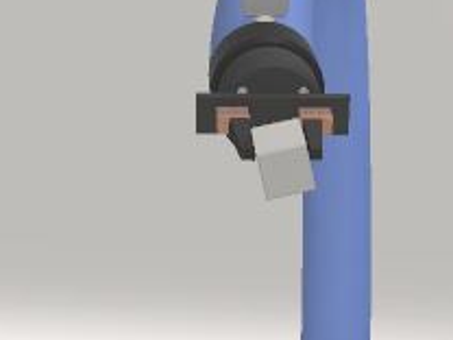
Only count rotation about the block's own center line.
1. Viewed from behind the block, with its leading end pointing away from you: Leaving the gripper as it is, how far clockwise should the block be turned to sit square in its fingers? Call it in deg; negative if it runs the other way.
-14
